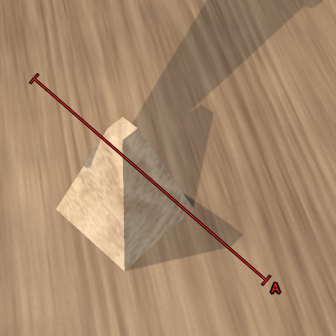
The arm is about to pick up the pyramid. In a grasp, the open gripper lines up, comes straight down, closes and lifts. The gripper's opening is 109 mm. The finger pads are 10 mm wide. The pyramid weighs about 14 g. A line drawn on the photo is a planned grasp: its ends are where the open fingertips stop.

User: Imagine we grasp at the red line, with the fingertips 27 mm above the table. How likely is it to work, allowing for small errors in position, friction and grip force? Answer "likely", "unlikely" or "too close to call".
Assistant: likely
